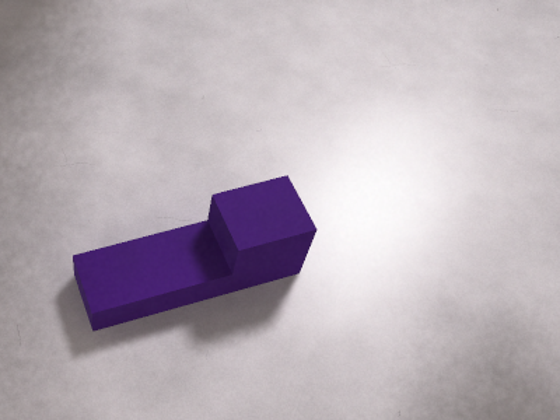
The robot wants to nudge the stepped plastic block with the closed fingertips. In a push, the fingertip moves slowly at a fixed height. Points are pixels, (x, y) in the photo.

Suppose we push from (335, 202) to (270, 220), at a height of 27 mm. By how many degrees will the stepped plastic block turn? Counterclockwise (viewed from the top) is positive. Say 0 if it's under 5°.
0

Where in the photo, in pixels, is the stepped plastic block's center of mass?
(209, 253)

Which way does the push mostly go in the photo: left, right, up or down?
left
